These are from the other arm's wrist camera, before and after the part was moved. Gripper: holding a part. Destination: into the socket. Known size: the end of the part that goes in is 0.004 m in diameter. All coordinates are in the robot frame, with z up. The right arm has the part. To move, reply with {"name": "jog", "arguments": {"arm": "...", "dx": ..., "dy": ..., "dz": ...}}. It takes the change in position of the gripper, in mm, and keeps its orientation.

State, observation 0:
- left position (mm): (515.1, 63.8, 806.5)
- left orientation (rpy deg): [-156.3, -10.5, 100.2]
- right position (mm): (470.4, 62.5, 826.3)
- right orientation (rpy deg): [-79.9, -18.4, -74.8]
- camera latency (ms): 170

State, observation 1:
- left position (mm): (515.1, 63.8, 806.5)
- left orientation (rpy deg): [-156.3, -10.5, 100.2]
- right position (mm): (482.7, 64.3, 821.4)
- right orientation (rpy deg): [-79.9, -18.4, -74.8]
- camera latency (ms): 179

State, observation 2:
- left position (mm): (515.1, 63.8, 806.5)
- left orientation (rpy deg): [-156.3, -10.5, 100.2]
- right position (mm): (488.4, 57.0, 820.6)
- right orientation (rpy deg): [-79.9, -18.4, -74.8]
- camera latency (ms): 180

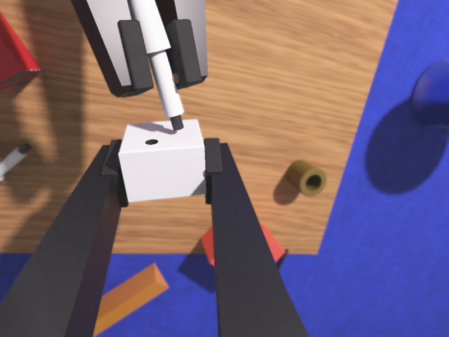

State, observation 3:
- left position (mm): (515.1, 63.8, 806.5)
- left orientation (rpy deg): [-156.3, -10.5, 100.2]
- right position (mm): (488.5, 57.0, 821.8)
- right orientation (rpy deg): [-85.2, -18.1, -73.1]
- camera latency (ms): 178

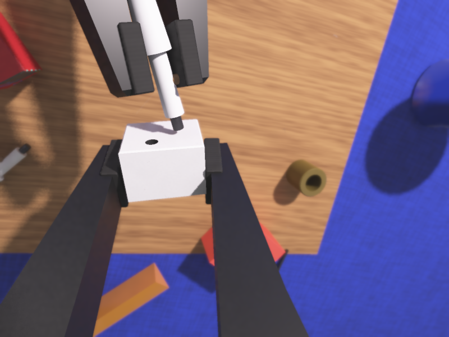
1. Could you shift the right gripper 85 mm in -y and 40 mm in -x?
{"name": "jog", "arguments": {"arm": "right", "dx": -40.0, "dy": -85.0, "dz": 0.0}}
